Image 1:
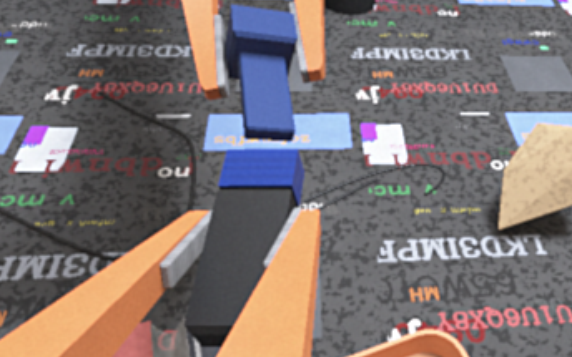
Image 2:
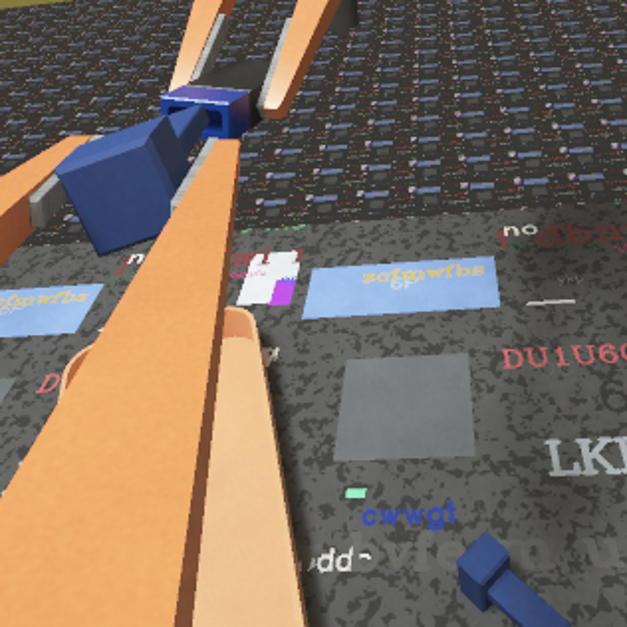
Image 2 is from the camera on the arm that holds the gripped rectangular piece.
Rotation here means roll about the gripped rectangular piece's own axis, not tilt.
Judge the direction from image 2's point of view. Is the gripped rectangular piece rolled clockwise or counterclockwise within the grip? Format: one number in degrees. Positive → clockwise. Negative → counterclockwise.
-22

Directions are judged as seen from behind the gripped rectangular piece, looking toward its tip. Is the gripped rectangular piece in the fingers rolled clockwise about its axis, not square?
No

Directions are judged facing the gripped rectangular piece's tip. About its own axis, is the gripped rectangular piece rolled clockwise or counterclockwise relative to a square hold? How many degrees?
Clockwise, 22 degrees

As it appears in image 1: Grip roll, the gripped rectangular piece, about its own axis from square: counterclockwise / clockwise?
Clockwise
